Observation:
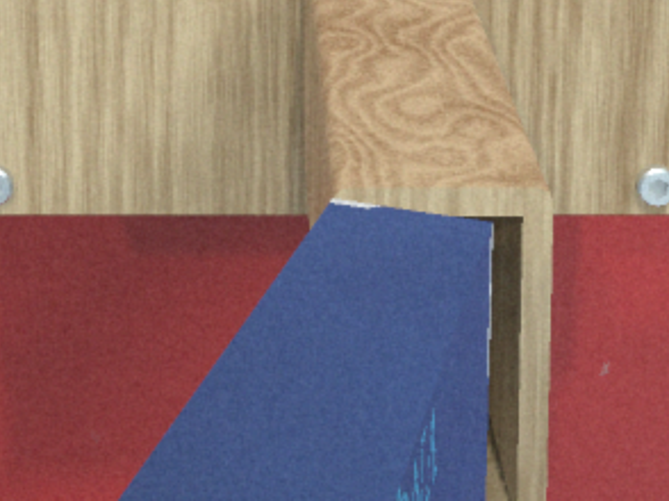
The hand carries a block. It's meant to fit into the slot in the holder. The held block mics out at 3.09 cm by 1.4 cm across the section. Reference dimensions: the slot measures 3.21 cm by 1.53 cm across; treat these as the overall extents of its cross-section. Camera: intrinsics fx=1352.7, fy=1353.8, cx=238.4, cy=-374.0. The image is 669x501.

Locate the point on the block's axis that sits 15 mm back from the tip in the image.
(371, 482)

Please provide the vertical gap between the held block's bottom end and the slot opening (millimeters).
13.1 mm

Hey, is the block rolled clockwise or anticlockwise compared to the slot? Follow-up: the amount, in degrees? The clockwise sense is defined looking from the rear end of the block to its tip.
clockwise, 1°

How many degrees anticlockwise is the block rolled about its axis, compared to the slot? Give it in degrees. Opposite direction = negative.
-1

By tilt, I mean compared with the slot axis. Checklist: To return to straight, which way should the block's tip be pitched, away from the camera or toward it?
The tip should be pitched 14° toward the camera.

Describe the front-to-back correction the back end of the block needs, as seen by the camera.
Leaning away from the camera

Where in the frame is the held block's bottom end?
(407, 390)

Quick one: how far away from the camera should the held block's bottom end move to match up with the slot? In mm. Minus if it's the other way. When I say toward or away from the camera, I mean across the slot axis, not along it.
+8.5

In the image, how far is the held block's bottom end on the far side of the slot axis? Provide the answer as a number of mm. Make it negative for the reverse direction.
-8.5

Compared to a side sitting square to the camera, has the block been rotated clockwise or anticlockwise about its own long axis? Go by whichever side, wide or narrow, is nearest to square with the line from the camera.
anticlockwise

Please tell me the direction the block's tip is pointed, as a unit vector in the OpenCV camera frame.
[0.30, 0.07, 0.95]

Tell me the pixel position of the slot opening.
(440, 372)

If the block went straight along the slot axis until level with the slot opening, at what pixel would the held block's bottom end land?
(391, 297)
